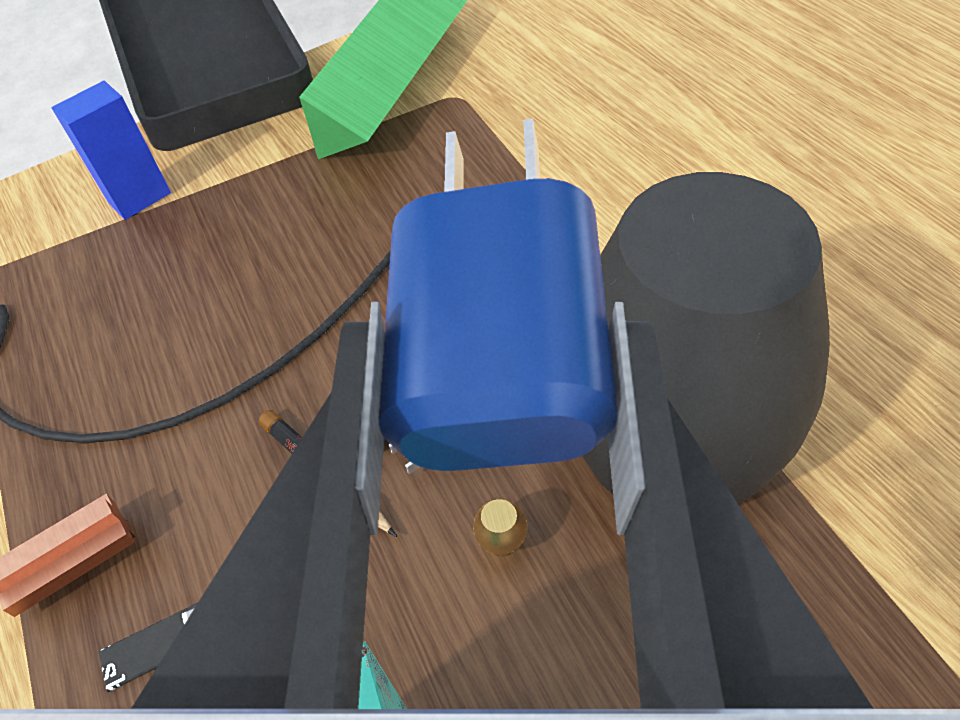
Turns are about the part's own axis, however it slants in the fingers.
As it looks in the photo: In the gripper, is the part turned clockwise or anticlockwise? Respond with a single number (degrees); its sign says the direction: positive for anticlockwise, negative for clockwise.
12
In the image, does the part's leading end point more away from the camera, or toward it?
away
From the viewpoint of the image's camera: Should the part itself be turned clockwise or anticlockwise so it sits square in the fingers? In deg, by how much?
12° clockwise
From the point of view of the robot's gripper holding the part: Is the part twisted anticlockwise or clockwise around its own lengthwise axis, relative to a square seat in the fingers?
anticlockwise
